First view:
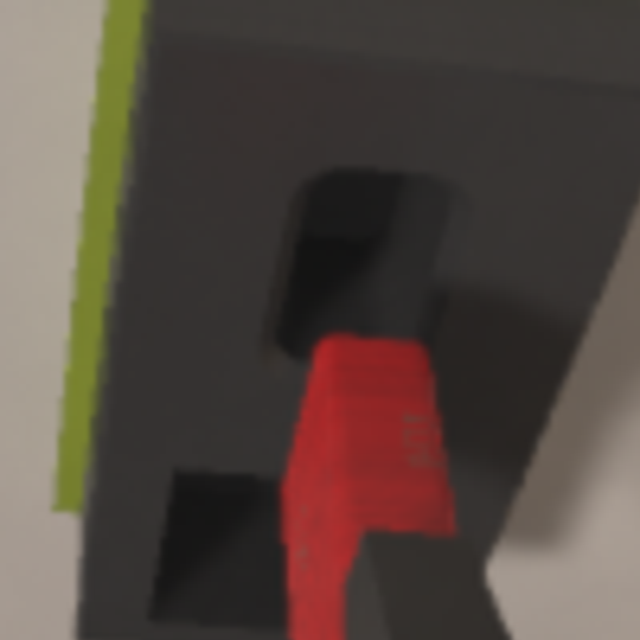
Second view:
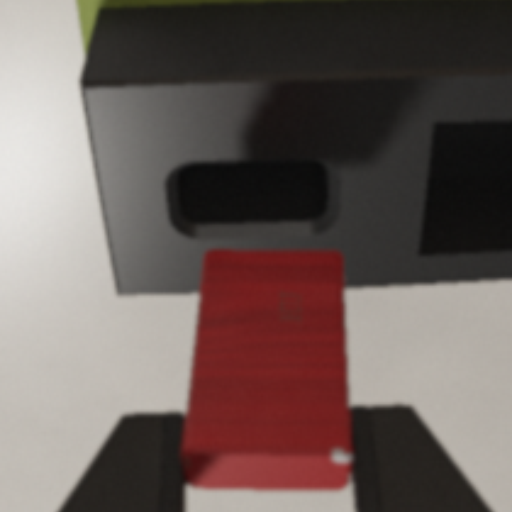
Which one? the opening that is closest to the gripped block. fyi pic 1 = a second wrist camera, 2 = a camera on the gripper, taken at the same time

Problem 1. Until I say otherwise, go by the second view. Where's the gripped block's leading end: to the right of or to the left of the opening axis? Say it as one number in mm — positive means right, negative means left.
+2.7

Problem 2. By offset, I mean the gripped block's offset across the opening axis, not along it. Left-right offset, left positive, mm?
-2.7 mm

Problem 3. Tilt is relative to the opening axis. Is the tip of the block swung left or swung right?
It's swung right.

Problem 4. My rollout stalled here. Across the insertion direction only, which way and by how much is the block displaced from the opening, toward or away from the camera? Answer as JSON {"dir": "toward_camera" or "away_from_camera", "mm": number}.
{"dir": "away_from_camera", "mm": 1.4}

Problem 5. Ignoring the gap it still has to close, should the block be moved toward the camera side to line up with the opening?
Yes

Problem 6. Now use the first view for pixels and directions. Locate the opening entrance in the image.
[362, 286]

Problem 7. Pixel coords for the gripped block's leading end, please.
[351, 423]

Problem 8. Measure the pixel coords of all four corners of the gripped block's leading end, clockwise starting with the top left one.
[324, 335], [423, 343], [376, 501], [285, 495]

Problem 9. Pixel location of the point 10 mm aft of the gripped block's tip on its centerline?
[361, 509]

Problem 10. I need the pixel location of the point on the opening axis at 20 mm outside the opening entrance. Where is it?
[379, 453]

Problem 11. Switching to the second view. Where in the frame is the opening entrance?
[253, 200]

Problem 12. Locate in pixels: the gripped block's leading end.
[273, 269]

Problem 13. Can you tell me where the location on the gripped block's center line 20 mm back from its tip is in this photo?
[270, 375]

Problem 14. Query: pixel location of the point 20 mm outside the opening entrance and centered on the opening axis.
[255, 290]

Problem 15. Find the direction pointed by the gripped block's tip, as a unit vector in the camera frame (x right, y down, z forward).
[0.05, -0.60, 0.80]

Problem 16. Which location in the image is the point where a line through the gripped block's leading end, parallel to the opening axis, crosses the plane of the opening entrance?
[270, 206]

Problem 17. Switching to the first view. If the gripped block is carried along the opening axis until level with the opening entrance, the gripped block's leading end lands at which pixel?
[341, 306]
